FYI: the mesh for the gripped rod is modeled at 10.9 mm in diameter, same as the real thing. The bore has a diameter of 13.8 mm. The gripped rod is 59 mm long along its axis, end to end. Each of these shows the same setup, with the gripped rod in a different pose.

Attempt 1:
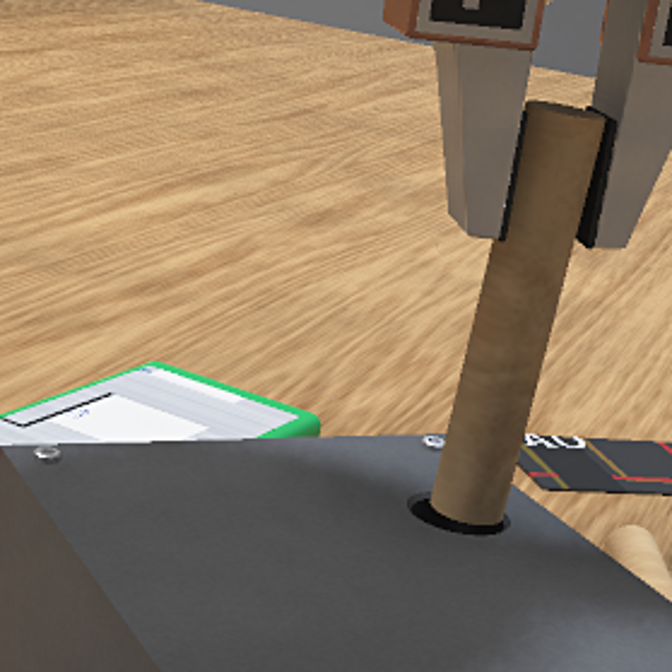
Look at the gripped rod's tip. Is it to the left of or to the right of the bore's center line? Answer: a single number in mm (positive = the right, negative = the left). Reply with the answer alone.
1.0
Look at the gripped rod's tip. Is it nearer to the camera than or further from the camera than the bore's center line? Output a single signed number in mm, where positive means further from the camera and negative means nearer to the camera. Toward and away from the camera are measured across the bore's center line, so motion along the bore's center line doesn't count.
1.3

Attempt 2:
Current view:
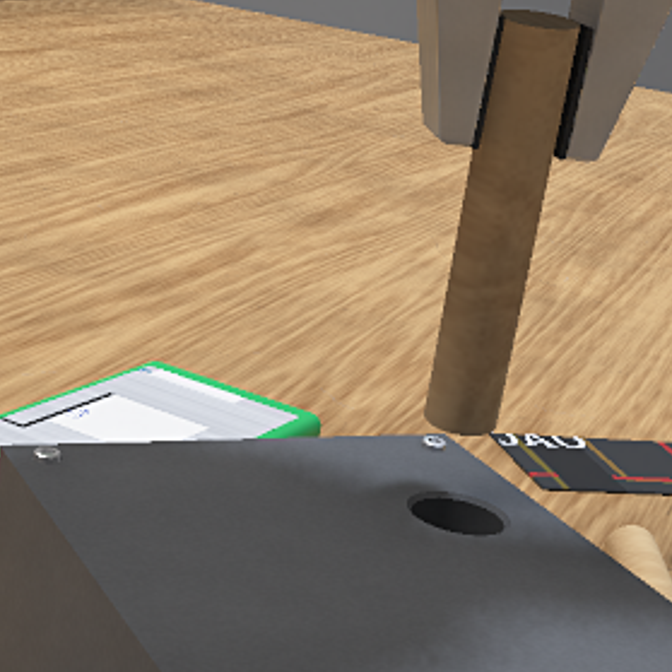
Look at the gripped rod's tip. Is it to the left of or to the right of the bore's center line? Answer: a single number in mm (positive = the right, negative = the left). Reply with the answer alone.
-2.6
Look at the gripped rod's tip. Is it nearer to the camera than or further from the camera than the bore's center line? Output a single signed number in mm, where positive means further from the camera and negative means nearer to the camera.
7.6

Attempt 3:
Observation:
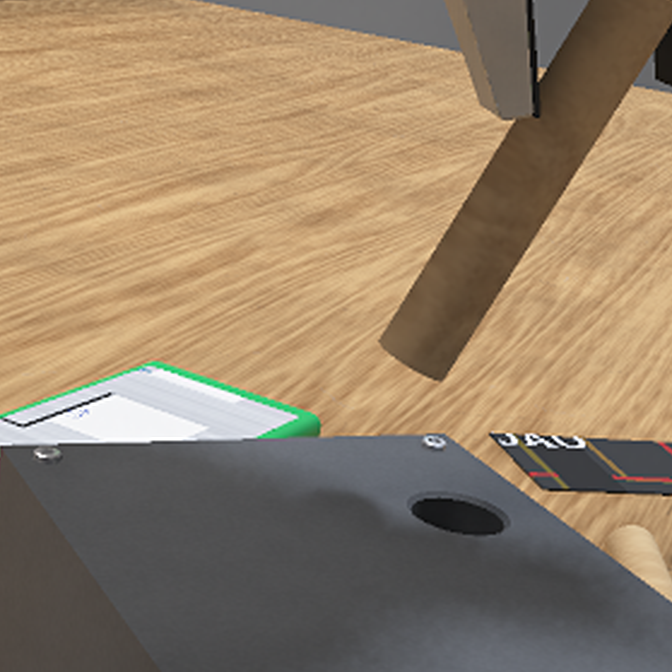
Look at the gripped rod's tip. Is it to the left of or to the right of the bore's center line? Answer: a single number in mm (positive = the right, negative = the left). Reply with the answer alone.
-11.0
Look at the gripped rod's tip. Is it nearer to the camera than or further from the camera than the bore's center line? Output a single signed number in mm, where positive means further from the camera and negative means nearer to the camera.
0.7

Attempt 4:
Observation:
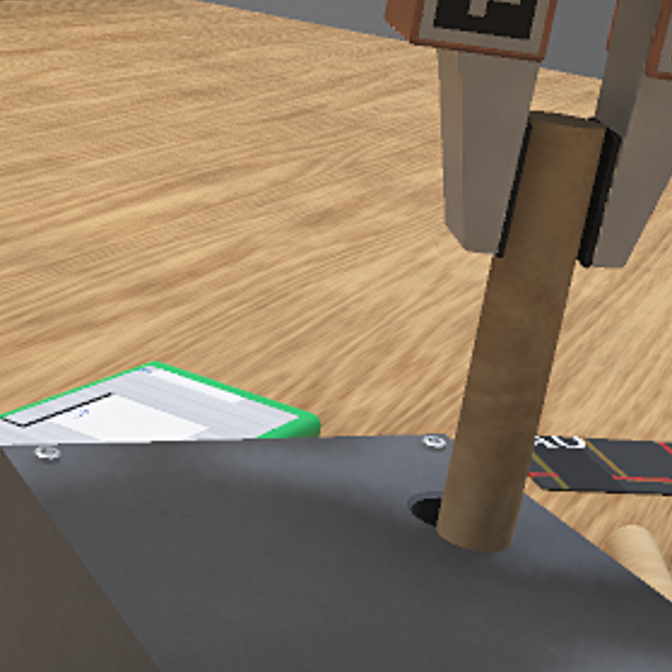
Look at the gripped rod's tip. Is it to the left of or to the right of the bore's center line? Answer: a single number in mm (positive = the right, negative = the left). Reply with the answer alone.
2.8
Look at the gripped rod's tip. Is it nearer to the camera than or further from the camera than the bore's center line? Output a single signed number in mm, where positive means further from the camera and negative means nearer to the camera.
-7.3

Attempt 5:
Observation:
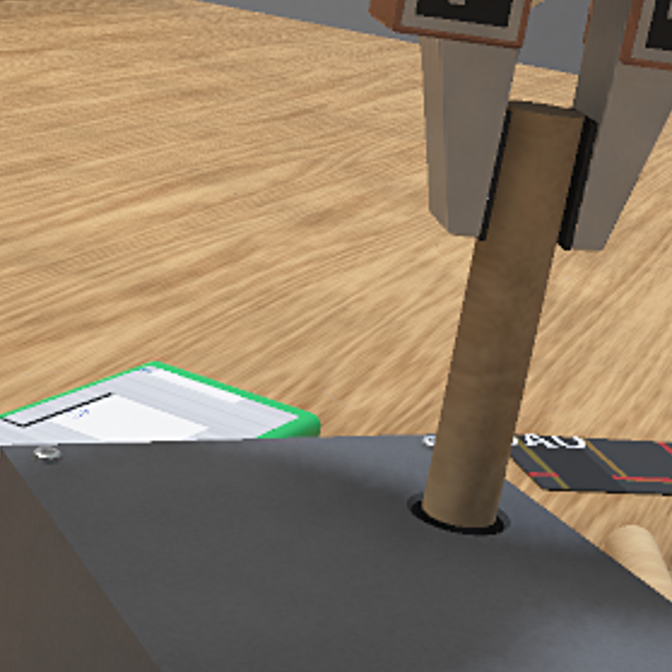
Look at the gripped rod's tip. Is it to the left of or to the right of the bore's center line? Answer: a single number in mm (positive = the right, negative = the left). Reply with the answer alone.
0.0
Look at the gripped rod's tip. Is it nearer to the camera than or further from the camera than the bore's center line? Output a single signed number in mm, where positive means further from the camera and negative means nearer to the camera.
0.0

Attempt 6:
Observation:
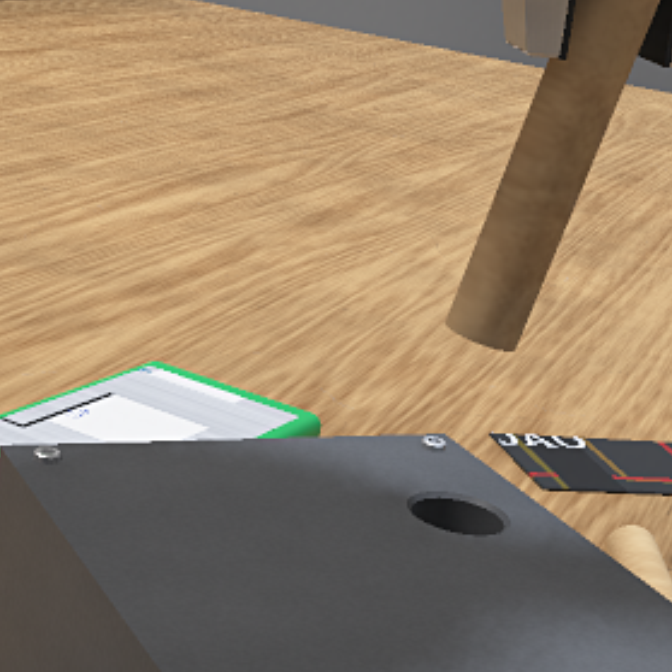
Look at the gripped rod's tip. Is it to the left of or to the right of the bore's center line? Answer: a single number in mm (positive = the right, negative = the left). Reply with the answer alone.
-2.2
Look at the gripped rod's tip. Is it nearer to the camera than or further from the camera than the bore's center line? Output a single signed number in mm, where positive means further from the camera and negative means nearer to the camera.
5.8

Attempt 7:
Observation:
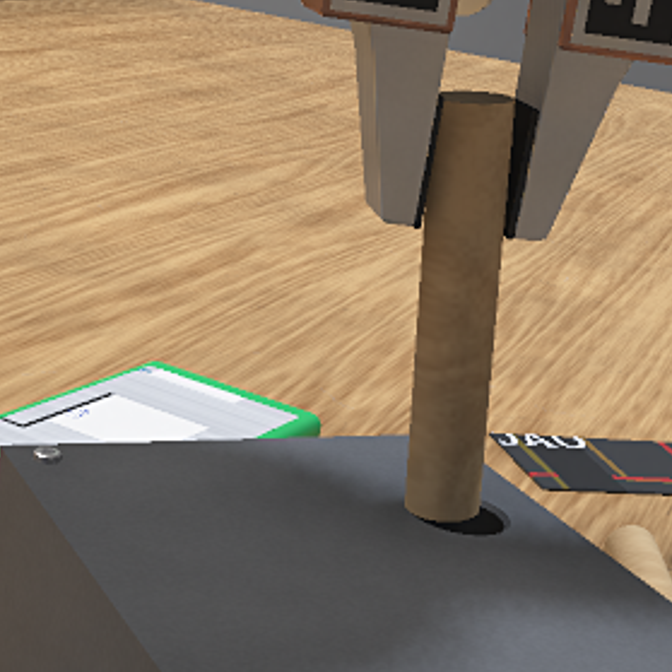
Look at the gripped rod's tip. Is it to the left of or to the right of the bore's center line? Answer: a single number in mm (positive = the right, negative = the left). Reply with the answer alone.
-2.5
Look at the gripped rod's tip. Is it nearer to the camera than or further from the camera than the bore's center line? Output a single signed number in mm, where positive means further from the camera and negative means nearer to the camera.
-0.8

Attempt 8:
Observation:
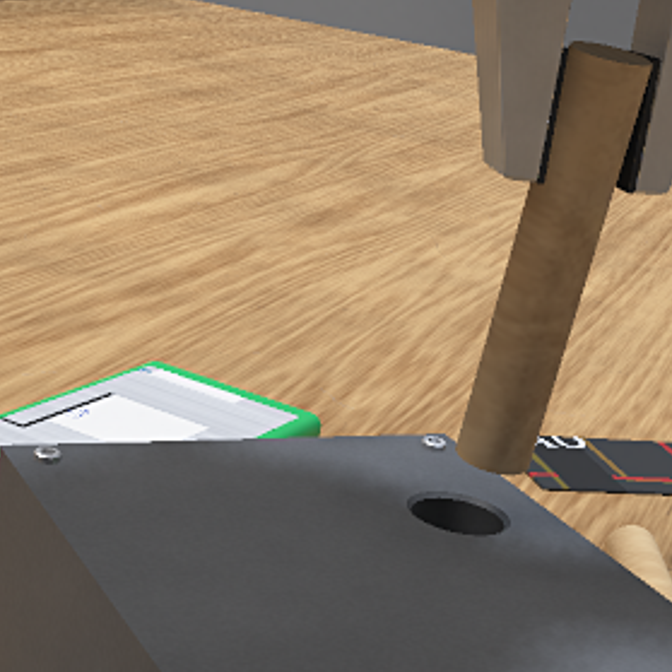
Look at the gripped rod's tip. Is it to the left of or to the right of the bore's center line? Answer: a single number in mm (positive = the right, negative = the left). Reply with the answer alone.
3.1
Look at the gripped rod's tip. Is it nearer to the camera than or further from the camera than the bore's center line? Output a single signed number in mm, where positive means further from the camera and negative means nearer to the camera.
1.0
